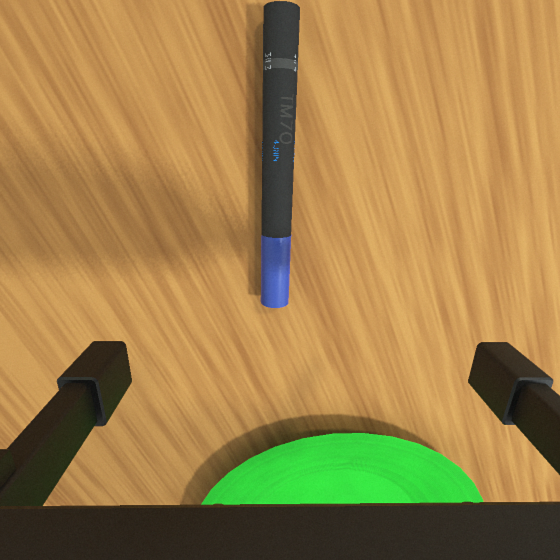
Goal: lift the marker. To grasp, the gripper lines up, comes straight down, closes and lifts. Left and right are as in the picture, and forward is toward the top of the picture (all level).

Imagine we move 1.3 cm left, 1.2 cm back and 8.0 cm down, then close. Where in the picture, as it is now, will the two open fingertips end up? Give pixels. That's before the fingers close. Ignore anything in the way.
[167, 295] and [365, 296]

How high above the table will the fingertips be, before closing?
1.6 cm

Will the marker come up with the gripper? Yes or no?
No
